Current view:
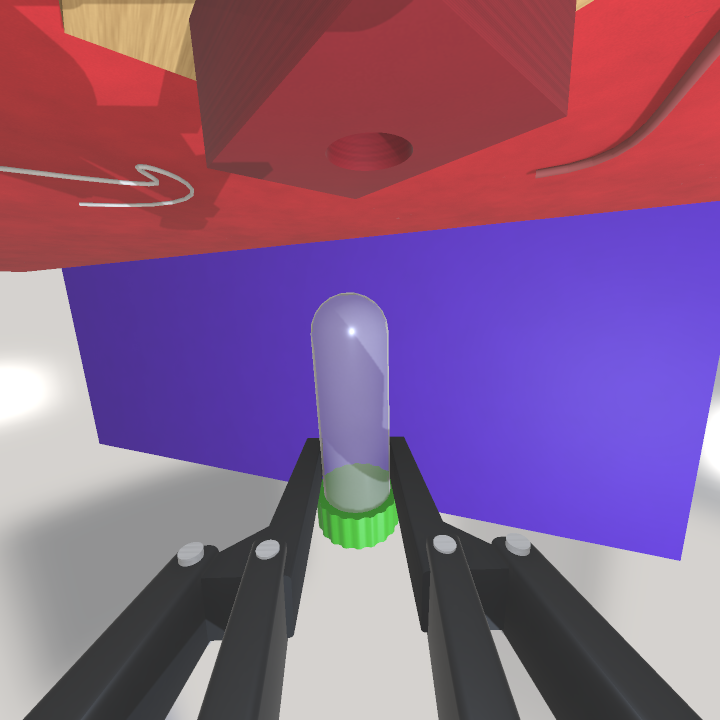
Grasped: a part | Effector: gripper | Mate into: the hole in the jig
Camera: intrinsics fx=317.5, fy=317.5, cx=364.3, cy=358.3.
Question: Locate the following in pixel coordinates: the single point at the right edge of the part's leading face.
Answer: (355, 293)
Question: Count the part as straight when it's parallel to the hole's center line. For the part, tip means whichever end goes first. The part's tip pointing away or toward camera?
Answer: toward
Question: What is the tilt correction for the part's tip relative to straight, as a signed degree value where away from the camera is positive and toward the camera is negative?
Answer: +5.5°
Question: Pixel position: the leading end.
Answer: (347, 293)
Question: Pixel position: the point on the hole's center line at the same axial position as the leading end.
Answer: (373, 292)
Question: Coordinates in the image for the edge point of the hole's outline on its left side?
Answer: (325, 155)
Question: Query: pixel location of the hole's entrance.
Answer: (369, 154)
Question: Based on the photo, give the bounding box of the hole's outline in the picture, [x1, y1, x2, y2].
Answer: [325, 132, 413, 170]
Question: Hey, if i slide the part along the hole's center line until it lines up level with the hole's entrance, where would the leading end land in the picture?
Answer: (341, 147)
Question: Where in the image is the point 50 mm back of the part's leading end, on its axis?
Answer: (354, 433)
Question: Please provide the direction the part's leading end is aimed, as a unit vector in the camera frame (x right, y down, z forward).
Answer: [-0.03, -0.96, -0.29]
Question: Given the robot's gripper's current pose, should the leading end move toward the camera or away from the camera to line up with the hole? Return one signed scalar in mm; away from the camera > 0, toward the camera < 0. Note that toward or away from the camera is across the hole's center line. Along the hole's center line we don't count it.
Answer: 5
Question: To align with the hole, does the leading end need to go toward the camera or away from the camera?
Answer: away
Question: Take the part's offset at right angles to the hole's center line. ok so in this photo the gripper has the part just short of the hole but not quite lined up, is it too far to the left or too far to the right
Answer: too far to the left
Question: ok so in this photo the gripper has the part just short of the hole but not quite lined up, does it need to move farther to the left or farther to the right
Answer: farther to the right
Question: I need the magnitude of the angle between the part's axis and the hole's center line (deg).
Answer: 5.5 degrees
